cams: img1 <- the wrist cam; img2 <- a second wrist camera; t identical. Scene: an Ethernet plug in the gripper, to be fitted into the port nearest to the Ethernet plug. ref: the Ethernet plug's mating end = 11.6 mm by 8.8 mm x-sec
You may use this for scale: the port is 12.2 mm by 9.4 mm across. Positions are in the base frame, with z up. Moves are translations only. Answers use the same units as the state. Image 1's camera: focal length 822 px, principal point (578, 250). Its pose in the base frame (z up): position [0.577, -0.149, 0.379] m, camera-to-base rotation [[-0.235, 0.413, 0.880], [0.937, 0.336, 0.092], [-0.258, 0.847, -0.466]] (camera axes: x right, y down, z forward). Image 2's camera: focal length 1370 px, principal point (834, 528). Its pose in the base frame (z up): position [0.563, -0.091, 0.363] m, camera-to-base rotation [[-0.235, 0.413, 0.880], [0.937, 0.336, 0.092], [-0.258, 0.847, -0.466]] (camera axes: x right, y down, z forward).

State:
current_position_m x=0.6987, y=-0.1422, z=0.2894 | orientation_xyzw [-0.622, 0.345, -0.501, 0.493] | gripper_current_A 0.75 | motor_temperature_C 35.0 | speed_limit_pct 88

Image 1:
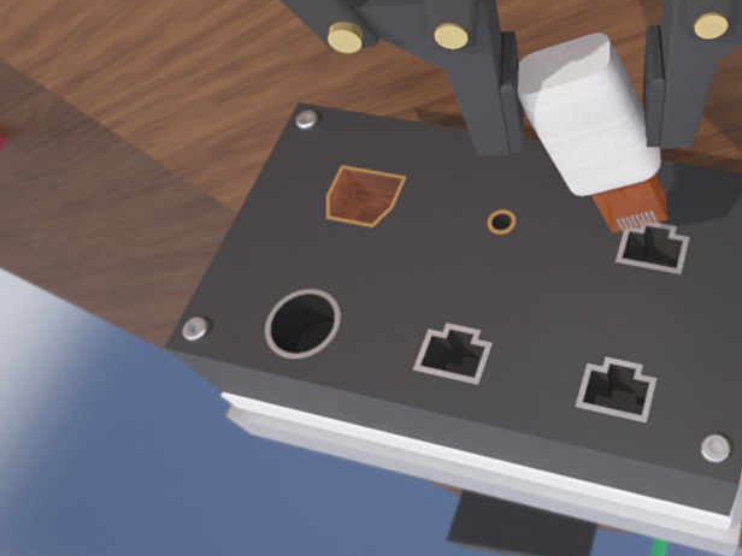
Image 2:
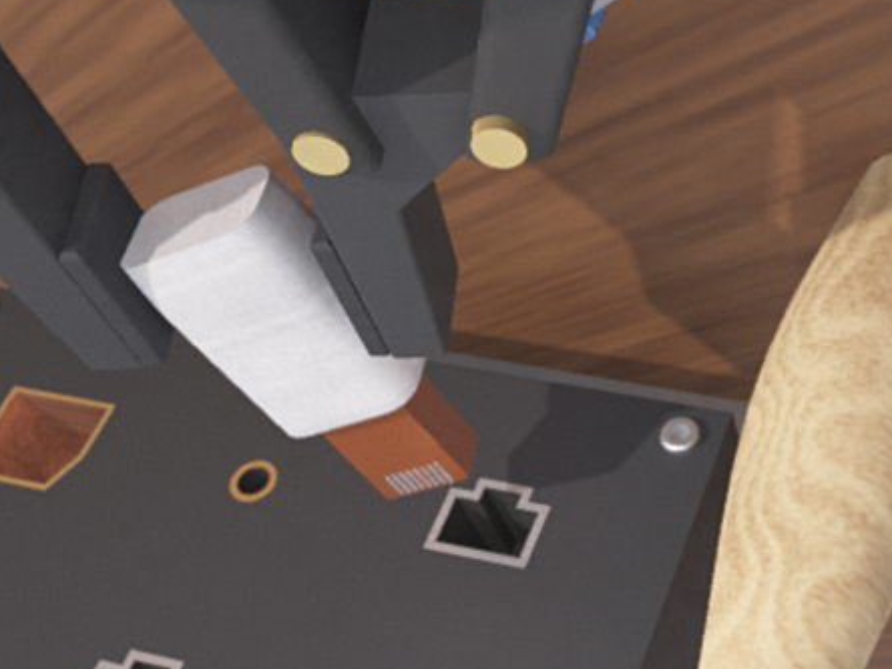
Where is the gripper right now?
x=0.6987, y=-0.1422, z=0.2894

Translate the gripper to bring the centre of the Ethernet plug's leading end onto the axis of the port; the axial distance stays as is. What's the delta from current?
x=-0.0008, y=0.0024, z=0.0000

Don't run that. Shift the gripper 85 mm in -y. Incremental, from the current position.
x=0.0000, y=-0.0850, z=0.0000
